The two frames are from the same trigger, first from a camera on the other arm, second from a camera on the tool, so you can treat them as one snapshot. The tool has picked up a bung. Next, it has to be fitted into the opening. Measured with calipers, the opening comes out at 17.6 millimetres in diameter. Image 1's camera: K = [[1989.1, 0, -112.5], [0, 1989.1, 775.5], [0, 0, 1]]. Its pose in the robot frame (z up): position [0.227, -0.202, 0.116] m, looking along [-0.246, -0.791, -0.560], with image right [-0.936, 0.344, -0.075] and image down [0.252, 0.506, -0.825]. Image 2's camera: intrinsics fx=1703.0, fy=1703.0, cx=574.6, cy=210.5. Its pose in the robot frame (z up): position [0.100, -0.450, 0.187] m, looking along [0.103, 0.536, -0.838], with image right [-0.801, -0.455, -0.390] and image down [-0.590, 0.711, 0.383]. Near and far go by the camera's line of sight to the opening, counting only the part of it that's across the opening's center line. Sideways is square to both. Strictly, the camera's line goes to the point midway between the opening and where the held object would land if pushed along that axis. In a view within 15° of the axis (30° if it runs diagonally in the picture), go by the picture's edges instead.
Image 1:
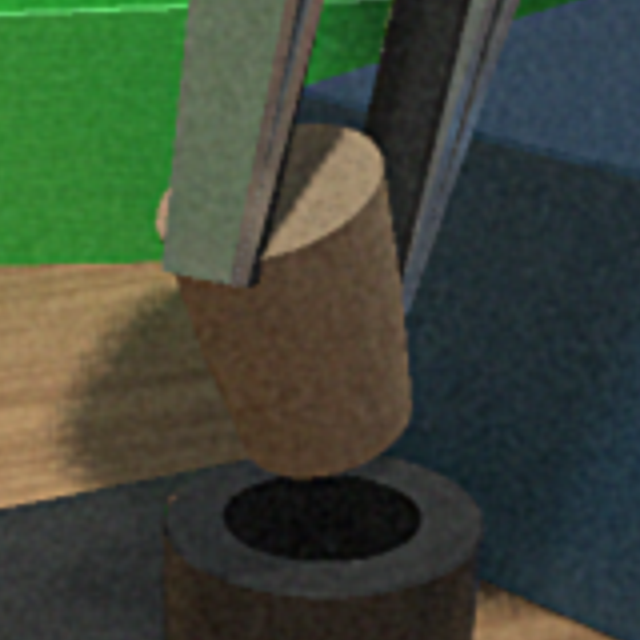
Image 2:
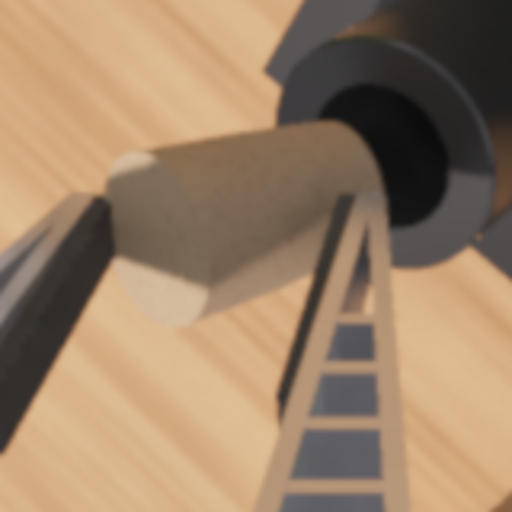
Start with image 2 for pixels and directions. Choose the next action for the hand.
Tilt the bung's back end 15.9° down in the image and 12.2° toward the camera, pivoting on its leading end. Then guide it straight in.
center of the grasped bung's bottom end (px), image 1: [325, 420]
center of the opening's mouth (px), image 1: [321, 516]
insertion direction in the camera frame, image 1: [0.07, 0.83, 0.56]
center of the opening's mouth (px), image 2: [380, 157]
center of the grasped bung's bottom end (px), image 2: [338, 187]
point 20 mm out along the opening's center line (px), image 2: [286, 226]
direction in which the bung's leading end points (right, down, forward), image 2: [0.67, -0.23, 0.70]
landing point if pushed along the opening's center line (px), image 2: [380, 156]
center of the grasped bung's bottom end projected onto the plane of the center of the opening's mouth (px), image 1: [320, 516]
